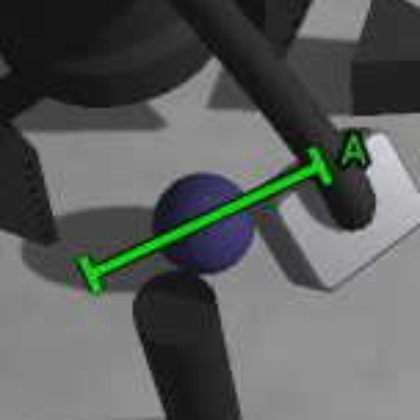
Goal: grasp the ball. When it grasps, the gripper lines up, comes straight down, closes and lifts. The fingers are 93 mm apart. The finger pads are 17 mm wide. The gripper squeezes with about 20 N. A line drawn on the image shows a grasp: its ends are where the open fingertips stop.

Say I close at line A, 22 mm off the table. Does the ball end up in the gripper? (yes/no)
yes
